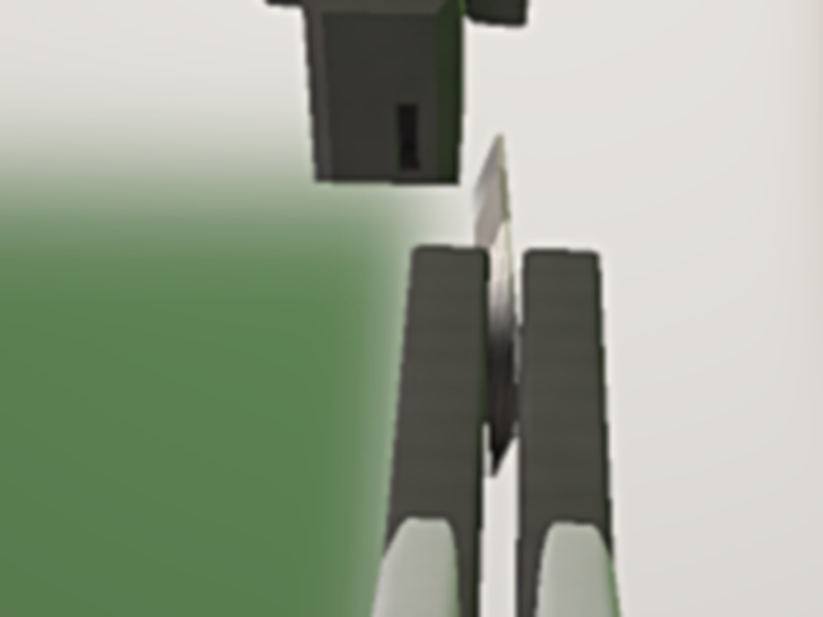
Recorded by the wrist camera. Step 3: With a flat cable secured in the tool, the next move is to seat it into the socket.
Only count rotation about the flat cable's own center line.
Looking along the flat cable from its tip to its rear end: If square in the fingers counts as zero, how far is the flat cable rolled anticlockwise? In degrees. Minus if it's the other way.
16
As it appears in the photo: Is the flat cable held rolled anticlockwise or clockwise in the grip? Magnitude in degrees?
16 deg clockwise
